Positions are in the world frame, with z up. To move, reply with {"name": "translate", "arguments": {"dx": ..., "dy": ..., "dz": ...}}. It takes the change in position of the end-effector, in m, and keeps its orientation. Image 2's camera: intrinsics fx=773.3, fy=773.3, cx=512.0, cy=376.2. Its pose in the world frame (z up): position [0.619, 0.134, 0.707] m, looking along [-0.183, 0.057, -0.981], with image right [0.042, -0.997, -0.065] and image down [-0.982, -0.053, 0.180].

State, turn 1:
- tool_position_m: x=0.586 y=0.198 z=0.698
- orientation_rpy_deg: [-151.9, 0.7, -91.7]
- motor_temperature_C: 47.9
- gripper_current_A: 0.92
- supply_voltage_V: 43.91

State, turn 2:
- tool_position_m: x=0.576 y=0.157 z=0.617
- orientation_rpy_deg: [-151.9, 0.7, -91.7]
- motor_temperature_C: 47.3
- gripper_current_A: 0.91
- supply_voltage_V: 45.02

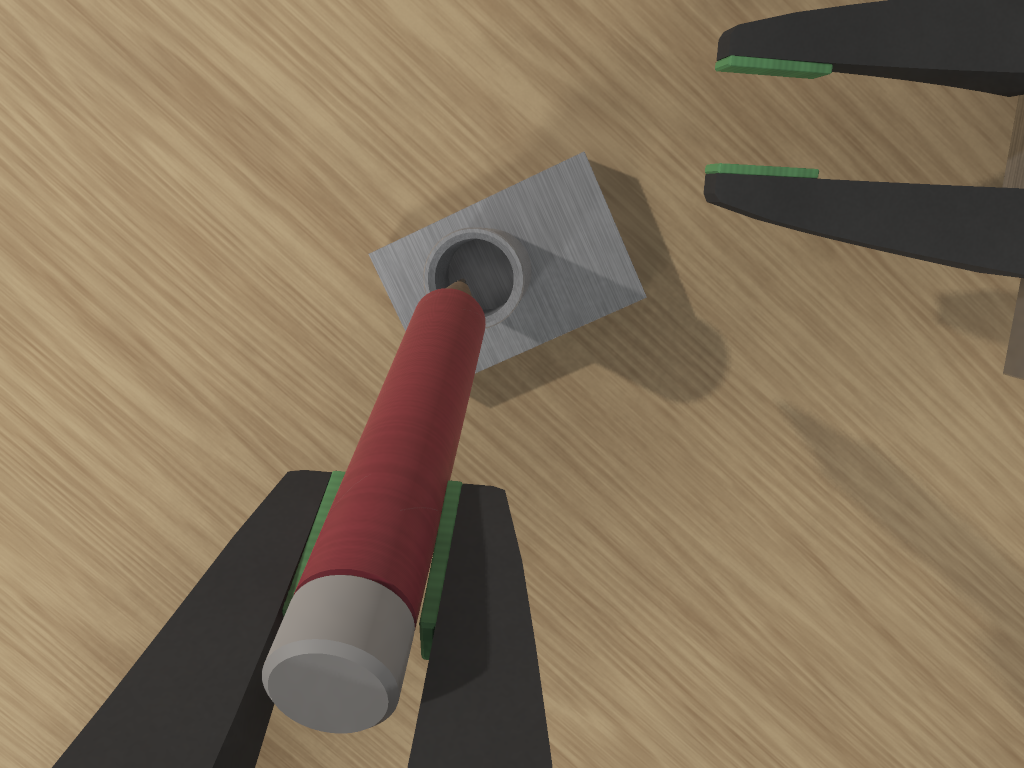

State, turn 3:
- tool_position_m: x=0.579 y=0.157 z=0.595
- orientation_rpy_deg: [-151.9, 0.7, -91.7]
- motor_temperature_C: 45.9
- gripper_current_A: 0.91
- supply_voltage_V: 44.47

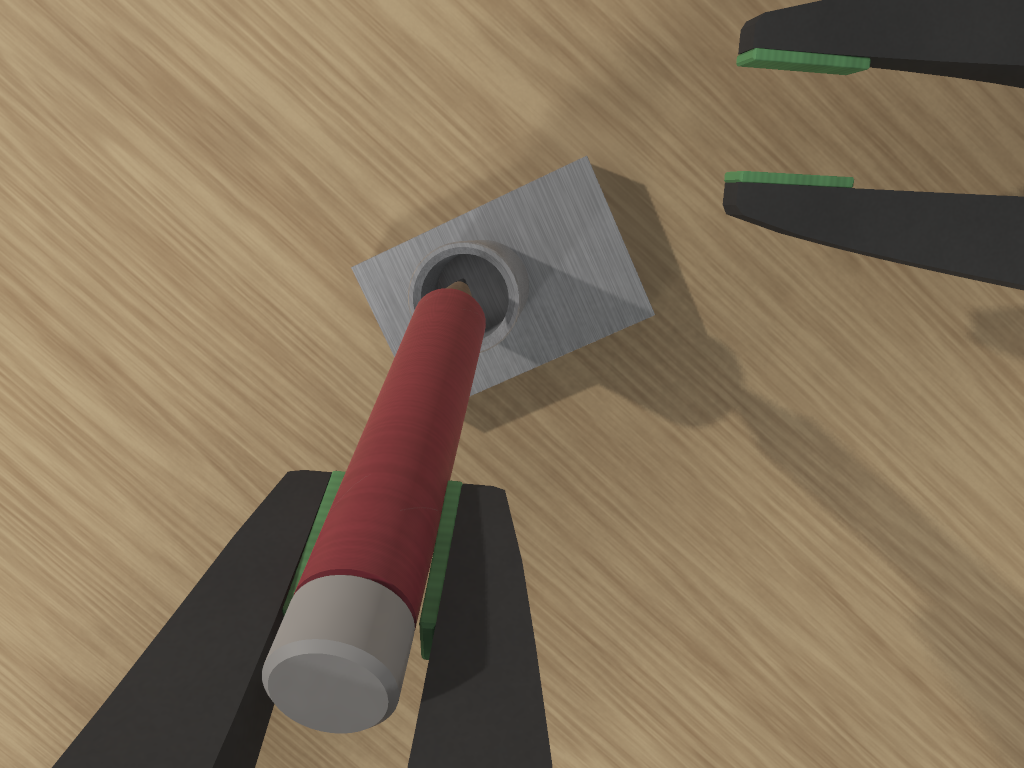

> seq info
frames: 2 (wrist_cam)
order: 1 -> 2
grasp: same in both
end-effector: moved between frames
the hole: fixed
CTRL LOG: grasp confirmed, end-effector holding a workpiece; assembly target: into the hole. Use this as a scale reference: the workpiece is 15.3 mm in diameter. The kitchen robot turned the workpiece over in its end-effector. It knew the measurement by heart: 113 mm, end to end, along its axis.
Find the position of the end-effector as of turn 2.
x=0.576 y=0.157 z=0.617

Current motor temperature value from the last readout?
45.9 C

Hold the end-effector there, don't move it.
{"name": "translate", "arguments": {"dx": 0.000, "dy": 0.000, "dz": 0.000}}

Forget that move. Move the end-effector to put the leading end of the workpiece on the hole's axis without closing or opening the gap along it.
{"name": "translate", "arguments": {"dx": -0.004, "dy": 0.000, "dz": 0.000}}
